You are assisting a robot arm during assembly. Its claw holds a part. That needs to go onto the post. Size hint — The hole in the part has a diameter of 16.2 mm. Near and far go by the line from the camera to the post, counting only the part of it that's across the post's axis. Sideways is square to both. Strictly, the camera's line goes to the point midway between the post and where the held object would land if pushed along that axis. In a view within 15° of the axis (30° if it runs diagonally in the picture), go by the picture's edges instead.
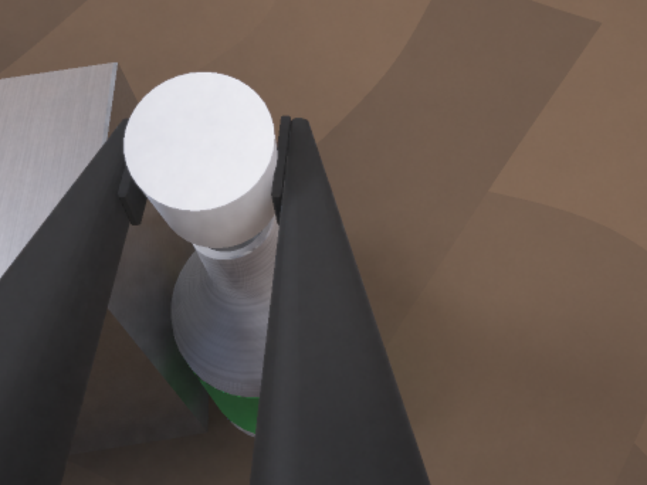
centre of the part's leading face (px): (220, 188)
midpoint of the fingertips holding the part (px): (219, 131)
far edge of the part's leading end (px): (198, 136)
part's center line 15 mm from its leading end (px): (208, 158)
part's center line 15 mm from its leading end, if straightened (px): (196, 131)
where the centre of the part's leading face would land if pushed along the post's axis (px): (237, 227)
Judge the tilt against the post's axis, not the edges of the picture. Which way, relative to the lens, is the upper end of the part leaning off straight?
Toward the lens
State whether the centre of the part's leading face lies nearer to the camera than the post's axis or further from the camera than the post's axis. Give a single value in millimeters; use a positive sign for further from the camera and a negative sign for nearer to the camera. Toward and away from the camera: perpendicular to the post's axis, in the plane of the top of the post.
-2.0
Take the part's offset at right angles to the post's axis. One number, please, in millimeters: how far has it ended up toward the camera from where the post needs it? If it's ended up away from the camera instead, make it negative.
+2.0 mm
